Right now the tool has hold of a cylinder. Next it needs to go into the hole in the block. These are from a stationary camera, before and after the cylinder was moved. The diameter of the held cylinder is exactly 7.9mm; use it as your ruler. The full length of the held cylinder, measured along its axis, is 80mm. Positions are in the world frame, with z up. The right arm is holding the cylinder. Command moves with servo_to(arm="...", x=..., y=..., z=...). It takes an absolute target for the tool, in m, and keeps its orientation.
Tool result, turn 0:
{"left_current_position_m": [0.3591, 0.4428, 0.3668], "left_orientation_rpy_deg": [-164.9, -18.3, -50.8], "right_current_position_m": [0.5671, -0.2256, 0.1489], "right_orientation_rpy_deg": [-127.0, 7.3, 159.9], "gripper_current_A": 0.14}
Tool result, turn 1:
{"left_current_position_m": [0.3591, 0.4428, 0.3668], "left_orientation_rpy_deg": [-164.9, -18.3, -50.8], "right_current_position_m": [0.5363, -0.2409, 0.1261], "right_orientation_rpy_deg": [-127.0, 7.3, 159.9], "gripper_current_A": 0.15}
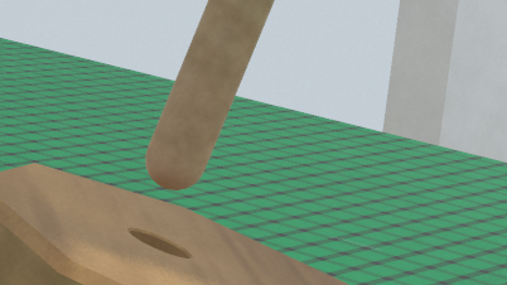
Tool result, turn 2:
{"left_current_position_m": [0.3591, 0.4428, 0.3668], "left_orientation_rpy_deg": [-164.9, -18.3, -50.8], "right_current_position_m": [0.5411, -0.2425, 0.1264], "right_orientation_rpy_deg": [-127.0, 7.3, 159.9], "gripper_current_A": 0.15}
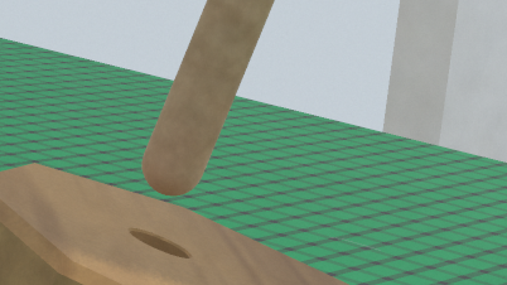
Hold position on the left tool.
servo_to(arm="left", x=0.3591, y=0.4428, z=0.3668)

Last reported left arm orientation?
[-164.9, -18.3, -50.8]
